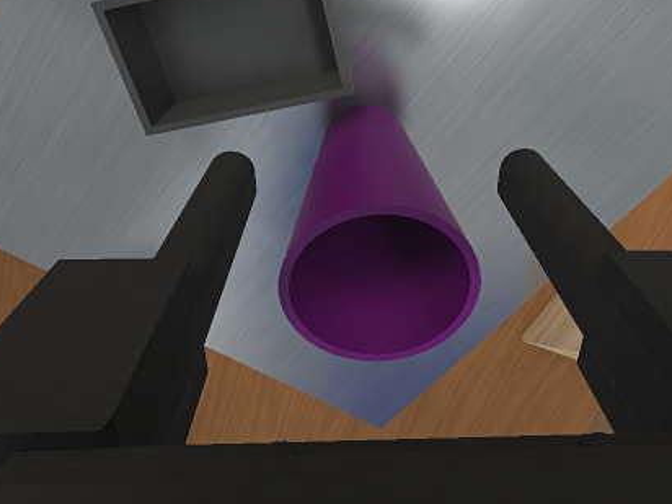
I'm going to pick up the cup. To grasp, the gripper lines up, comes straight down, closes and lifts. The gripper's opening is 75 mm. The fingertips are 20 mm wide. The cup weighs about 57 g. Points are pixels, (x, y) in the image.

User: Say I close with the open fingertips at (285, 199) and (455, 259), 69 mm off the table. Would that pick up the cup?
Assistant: Yes.
